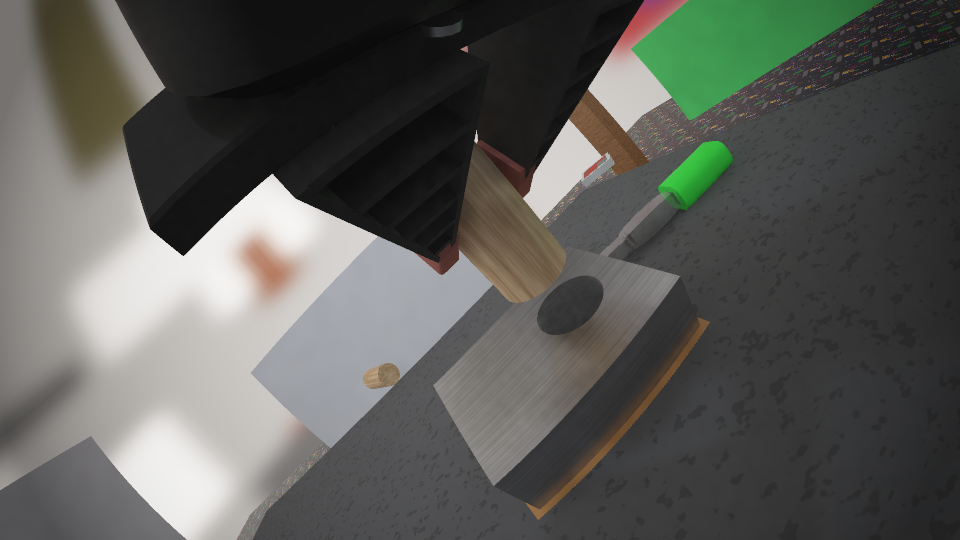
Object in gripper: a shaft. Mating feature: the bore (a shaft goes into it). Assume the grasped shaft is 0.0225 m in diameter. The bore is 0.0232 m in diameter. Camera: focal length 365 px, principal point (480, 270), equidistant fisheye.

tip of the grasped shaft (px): (534, 273)
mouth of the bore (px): (569, 303)
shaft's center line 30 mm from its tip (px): (468, 199)
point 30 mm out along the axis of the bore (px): (512, 230)
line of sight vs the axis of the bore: 53°
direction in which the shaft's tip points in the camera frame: [0.64, 0.66, 0.39]
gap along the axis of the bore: 12.6 mm
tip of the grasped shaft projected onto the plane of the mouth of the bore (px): (556, 300)
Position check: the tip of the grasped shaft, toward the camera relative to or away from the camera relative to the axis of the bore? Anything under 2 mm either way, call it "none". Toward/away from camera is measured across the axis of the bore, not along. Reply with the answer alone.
away
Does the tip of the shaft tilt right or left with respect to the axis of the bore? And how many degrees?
right, 2°
